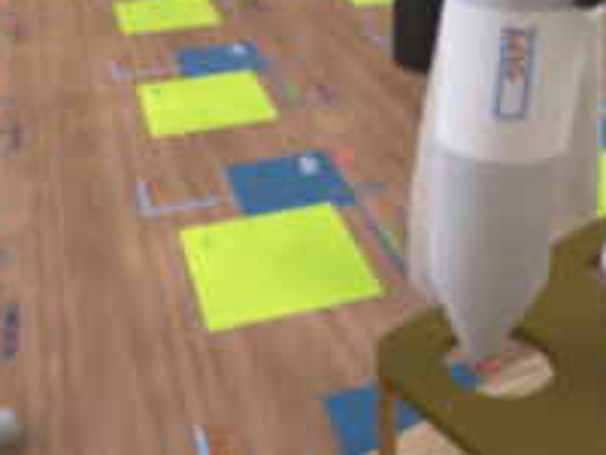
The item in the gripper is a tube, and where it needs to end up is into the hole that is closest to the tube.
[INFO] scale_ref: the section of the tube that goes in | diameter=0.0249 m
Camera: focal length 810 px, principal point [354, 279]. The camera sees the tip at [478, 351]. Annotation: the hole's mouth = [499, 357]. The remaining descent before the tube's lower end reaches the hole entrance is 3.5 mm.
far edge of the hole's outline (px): [501, 323]
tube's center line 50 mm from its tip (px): [500, 151]
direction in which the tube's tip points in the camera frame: [0.00, 0.83, 0.56]
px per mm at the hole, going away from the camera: 2.8
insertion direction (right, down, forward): [0.02, 0.81, 0.59]
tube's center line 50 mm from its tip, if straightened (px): [496, 155]
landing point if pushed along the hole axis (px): [477, 363]
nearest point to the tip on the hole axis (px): [500, 345]
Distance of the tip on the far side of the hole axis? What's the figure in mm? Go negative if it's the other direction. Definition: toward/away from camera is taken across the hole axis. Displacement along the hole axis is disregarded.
-3
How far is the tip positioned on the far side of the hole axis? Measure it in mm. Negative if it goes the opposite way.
-3
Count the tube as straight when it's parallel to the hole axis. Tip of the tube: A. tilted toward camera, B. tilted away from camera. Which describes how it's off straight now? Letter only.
A
